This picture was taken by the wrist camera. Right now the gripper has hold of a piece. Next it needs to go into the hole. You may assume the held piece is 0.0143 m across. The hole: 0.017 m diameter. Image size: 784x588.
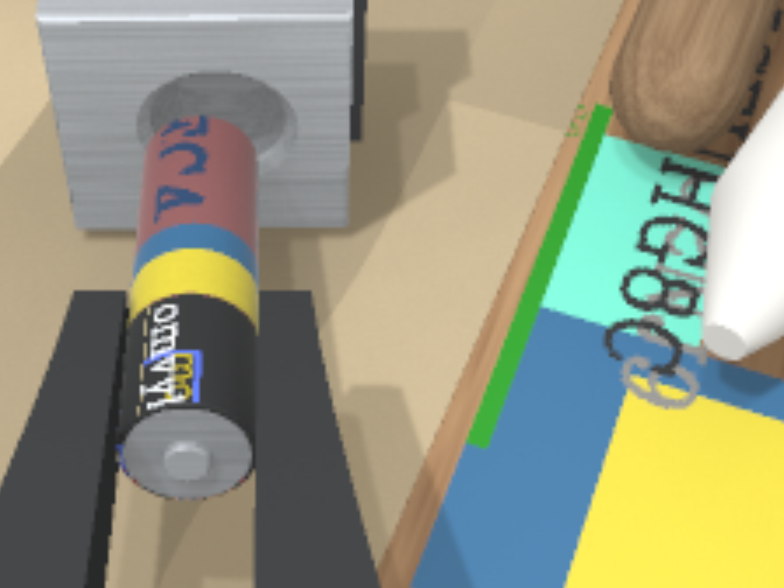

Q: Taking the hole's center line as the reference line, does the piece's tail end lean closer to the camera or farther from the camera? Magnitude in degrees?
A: 12 degrees closer
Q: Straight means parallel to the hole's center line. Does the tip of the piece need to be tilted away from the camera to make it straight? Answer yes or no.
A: no
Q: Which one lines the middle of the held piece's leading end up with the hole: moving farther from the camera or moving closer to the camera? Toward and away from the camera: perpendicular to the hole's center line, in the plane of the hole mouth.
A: Closer
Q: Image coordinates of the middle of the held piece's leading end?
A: (201, 161)
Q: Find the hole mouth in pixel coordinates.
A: (217, 129)
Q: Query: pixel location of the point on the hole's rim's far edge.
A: (215, 174)
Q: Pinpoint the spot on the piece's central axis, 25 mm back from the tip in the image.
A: (195, 292)
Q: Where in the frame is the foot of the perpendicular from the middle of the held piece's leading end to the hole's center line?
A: (216, 143)
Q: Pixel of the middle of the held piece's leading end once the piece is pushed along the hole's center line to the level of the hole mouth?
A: (201, 146)
